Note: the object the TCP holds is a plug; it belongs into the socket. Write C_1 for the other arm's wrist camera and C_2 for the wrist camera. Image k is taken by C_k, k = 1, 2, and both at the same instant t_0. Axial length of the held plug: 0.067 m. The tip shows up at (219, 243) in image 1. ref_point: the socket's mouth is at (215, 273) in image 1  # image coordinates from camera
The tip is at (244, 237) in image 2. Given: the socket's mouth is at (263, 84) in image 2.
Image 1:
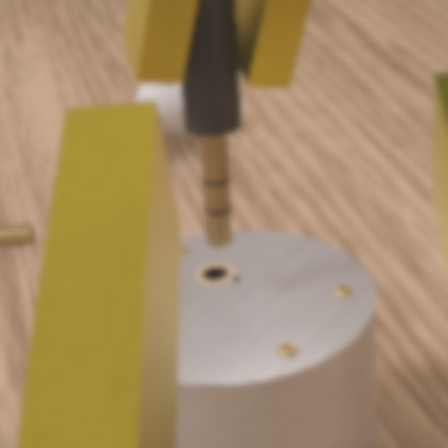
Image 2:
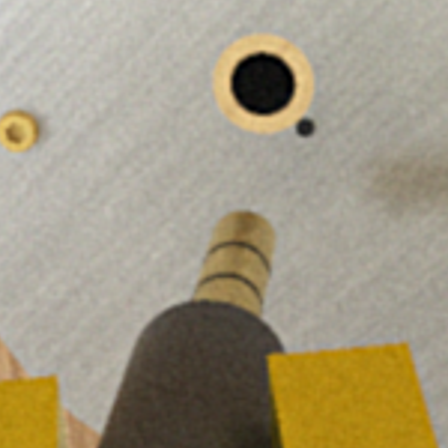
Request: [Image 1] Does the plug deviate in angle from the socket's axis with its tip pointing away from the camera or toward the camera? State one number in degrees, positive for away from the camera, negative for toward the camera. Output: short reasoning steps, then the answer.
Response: If it were straight, the plug would be seen about 61° from end-on
It's seen about 62° from end-on
Its back end leans 62 - 61 = 1° away from the camera, so its tip points toward the camera
So: -1
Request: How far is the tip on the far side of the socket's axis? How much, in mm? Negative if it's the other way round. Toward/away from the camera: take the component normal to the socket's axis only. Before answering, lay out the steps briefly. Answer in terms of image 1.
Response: Image 1: tip at (219, 243), socket at (215, 273)
Image 2: tip at (244, 237), socket at (263, 84)
Let g be the gap along the axis, d the offset away from image 1's camera, and s the offset to the right in image 1
s ≈ 1.8 mm
In image 1 it looks 7.0 mm out along the axis: 0.86 g + 0.5 d = 7.0
In image 2 it looks 14.2 mm out along the axis: 0.31 g - 0.93 d - 0.18 s = 14.2
Solving: g = 14.4 mm, d = -10.8 mm
So: -10.8
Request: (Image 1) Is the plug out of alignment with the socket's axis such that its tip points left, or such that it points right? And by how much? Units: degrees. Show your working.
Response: Tip at (219, 243)
50 mm back along its center line: (208, 40)
If it were straight, that would be at (201, 42)
The difference has a component of 6.8 px right
At about 4.58 px/mm, that's 6.8 / 4.58 = 1.5 mm
Its back end leans asin(1.5 / 50) = 2° that way, so its tip points left
So: Left, 2°
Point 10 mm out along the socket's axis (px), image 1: (212, 238)
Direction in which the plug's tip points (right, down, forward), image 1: [0.03, 0.94, 0.35]
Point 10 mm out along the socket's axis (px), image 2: (250, 114)
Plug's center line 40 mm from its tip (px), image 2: (194, 431)
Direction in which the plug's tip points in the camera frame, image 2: [0.15, -0.45, 0.88]
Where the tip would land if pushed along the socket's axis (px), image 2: (262, 185)
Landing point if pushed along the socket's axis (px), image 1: (224, 295)
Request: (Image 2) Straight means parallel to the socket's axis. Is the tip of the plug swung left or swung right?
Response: It's swung left.
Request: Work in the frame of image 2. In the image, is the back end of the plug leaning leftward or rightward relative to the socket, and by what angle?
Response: Rightward, 2°
